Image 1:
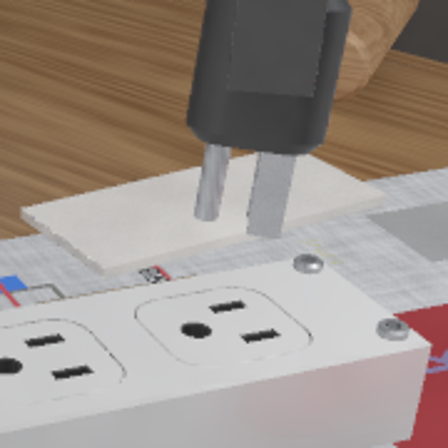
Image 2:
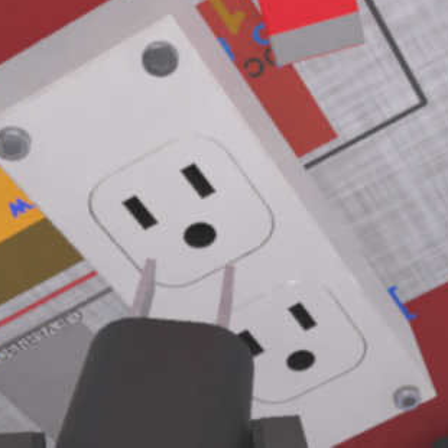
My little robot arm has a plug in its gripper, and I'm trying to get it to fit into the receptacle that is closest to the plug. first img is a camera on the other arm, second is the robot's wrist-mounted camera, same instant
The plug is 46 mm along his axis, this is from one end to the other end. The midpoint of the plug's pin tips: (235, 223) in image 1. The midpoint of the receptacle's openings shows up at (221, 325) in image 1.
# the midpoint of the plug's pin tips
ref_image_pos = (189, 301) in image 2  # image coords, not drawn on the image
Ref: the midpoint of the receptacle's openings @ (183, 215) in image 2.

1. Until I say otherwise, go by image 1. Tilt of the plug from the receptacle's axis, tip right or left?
Left

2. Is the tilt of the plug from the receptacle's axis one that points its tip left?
Yes

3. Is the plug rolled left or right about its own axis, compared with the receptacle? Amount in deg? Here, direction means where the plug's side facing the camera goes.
Left, 33°

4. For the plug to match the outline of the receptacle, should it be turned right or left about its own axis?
Right

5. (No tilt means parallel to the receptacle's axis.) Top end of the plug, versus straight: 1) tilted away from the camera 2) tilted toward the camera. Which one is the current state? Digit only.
1

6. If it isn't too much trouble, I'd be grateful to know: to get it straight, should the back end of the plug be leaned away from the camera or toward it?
Toward
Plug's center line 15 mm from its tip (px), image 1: (250, 148)
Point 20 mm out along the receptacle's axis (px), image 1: (233, 236)
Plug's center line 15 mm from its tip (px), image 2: (175, 369)
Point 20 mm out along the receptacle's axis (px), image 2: (188, 289)
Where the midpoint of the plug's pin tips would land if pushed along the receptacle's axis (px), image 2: (184, 214)
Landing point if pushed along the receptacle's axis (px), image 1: (222, 325)
